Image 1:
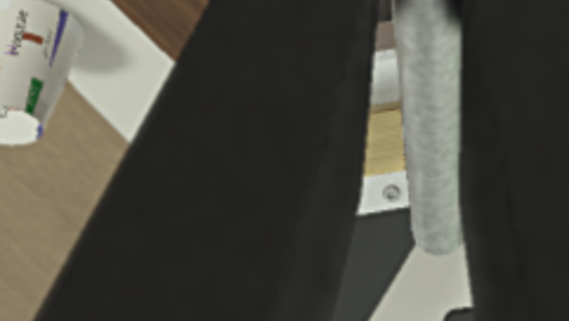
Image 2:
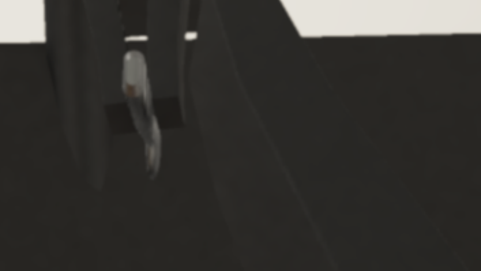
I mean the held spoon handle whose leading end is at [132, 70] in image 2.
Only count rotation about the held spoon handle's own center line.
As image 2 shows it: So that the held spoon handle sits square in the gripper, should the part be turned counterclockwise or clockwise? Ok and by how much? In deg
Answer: 9 degrees counterclockwise

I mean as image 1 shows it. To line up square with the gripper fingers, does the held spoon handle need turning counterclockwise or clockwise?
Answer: clockwise

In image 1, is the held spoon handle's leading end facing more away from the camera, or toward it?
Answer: away

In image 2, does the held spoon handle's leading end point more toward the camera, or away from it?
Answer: toward
